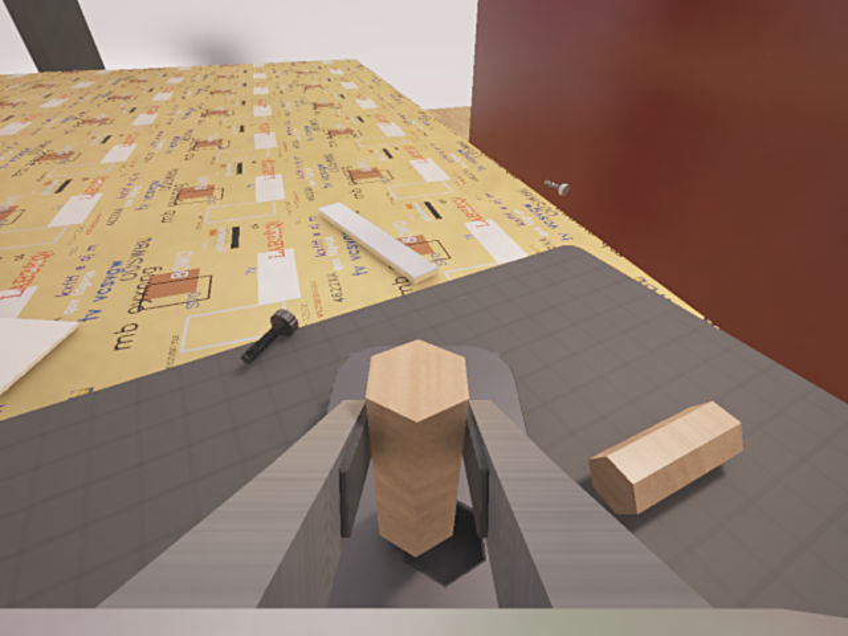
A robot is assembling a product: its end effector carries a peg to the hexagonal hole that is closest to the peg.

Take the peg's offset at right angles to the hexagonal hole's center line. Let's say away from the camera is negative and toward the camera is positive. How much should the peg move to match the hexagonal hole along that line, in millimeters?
+3.3 mm

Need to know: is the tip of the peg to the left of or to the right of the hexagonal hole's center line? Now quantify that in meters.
0.0078 m left

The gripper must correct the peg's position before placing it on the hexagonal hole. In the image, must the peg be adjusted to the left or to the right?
To the right

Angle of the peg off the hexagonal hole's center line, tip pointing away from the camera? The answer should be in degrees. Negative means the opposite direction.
-1

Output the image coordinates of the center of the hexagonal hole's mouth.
(443, 535)

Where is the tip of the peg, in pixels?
(416, 514)

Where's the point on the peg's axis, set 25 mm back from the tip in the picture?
(416, 463)

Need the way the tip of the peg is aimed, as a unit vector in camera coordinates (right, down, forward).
[-0.02, 0.79, 0.61]

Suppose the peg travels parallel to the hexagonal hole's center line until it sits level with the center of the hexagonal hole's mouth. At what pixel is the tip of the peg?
(416, 523)

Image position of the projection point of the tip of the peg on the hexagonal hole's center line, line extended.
(443, 526)
